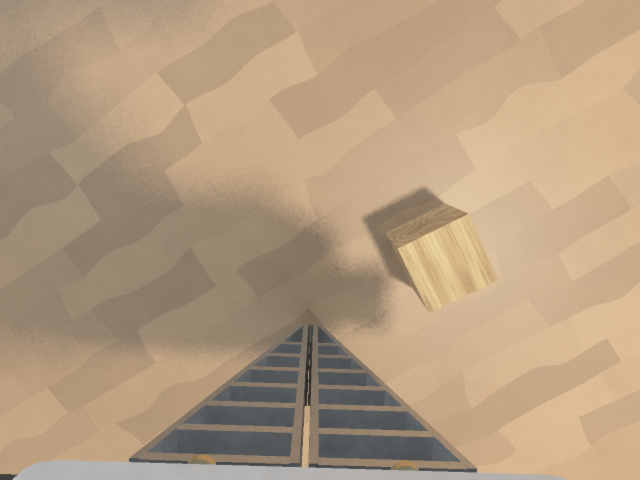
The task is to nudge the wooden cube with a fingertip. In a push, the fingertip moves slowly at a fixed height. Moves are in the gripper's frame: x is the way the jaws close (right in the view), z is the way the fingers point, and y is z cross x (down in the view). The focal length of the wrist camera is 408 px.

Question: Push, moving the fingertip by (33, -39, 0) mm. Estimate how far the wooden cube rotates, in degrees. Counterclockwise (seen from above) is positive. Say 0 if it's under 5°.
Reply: -30
